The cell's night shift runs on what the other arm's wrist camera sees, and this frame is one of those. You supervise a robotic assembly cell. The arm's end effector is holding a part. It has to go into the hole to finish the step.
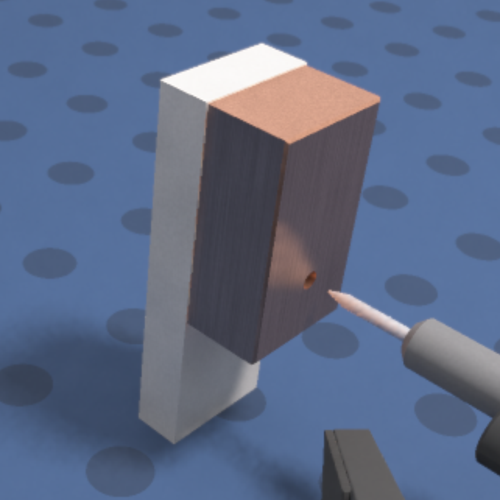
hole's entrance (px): x=310, y=280
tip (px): x=328, y=291
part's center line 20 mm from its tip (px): x=408, y=336
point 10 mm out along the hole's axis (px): x=349, y=302
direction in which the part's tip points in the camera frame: [-0.72, -0.45, 0.52]
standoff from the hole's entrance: 2.1 mm
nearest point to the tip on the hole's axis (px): x=318, y=284
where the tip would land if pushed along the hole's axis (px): x=320, y=286
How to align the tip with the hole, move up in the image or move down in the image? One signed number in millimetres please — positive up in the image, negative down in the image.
0.1
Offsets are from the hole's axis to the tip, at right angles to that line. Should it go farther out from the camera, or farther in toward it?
Farther in toward the camera, 6.0 mm.
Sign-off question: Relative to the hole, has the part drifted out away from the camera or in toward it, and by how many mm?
Out away from the camera, 6.0 mm
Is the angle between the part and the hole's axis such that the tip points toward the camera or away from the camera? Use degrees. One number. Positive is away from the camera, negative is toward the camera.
0.0
